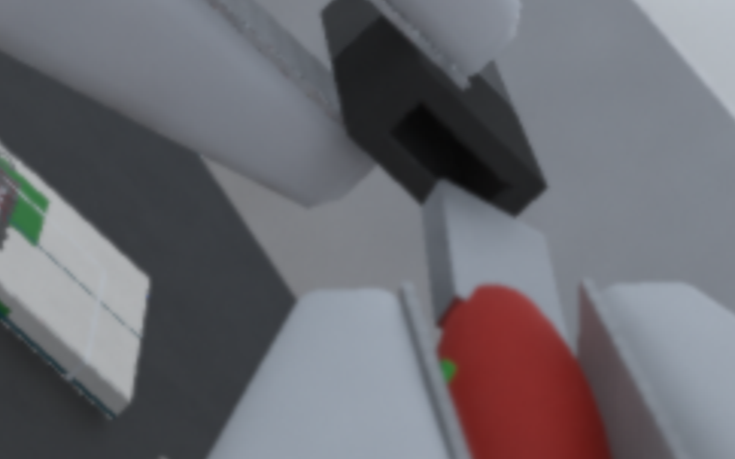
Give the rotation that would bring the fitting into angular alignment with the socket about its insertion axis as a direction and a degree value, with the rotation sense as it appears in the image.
clockwise 15 deg
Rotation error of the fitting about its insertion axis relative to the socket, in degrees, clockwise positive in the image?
-15
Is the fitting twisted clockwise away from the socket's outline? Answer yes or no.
No
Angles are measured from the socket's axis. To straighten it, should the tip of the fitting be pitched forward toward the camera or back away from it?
The tip should be pitched back away from the camera.
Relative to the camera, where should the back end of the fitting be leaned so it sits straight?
Toward the camera
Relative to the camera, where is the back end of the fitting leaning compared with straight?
Away from the camera
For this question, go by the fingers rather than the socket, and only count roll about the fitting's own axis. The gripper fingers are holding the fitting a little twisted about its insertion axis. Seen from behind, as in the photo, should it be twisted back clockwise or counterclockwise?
Counterclockwise
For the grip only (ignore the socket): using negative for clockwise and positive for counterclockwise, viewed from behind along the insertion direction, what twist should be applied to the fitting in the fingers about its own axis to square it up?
30°
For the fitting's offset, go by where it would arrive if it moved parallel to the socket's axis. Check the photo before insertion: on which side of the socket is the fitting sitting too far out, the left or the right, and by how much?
The right, 1 mm
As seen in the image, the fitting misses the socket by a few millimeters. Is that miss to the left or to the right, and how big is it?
To the right, 1 mm
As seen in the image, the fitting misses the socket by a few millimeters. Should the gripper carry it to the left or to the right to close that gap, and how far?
To the left, 1 mm
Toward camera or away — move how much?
3 mm toward the camera.
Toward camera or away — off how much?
3 mm away from the camera.
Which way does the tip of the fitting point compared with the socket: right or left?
Right
